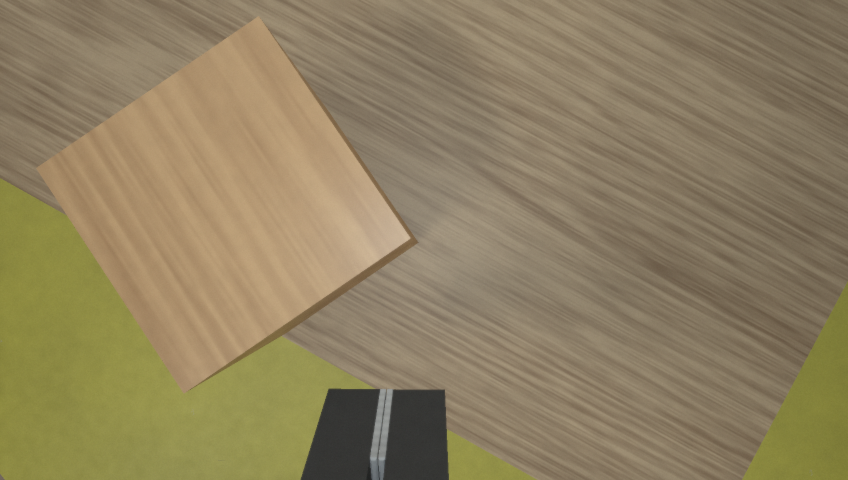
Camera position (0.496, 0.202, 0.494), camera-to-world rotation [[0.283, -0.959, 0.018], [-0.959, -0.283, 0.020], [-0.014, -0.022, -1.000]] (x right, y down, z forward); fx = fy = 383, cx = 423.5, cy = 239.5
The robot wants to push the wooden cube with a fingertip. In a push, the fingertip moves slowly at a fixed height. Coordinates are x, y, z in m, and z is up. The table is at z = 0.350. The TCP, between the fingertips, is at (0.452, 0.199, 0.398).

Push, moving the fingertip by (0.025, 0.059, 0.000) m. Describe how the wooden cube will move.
It slides, and turns clockwise by about 40° (seen from above).

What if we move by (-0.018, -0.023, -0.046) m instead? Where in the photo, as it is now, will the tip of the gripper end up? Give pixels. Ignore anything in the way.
(446, 429)
